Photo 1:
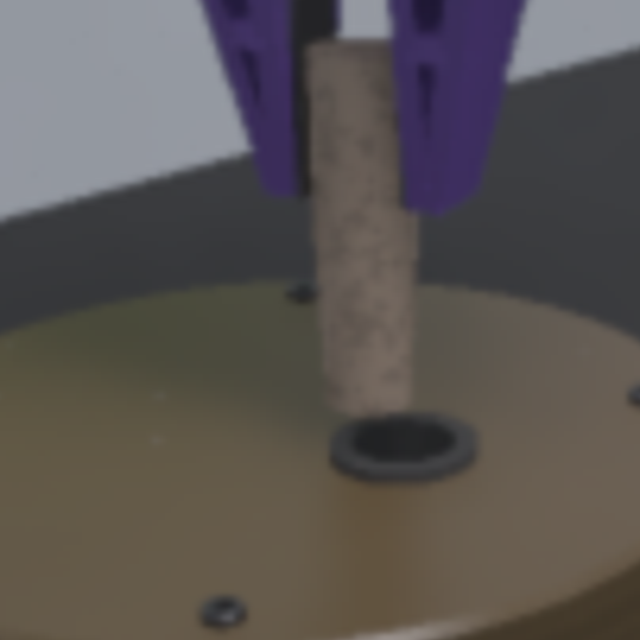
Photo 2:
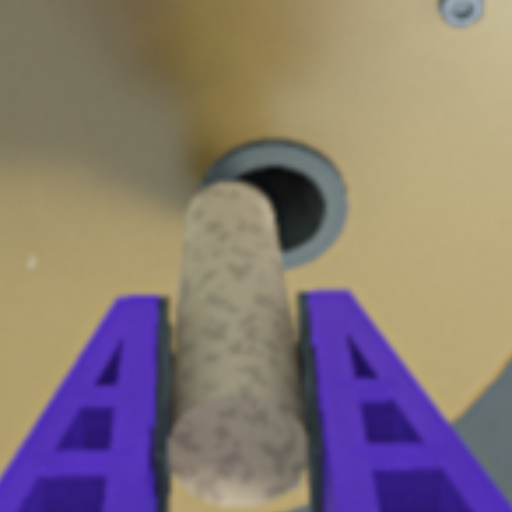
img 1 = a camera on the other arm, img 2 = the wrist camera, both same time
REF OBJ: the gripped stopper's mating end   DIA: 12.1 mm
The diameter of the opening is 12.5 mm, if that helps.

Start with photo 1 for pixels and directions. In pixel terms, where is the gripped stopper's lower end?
x=368, y=400
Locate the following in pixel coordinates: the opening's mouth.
x=403, y=441
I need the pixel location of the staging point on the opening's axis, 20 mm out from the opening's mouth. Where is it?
x=396, y=281
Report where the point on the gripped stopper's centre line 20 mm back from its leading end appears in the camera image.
x=366, y=238
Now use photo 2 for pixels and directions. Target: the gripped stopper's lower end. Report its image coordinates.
x=229, y=220
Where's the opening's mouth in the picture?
x=272, y=210
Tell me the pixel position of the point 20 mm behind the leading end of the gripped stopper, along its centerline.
x=233, y=315
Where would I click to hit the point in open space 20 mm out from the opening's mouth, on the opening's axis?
x=280, y=312
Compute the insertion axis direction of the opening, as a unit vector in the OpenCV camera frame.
[0.04, -0.52, 0.85]
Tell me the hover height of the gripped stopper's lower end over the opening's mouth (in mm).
3.9
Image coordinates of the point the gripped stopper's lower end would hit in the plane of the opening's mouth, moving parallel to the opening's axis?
x=229, y=202
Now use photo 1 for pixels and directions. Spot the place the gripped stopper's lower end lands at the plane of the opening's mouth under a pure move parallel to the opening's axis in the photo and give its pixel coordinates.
x=370, y=430
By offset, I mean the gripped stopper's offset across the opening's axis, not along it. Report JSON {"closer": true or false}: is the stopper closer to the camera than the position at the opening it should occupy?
{"closer": false}
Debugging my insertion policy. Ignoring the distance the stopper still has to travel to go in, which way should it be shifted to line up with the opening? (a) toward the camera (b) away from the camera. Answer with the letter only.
a
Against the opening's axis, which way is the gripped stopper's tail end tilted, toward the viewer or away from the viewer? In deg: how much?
3 deg away
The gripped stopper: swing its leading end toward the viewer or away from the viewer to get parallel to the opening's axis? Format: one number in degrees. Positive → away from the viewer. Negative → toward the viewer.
3
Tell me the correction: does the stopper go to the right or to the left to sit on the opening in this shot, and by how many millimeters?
To the right, 3.9 millimeters
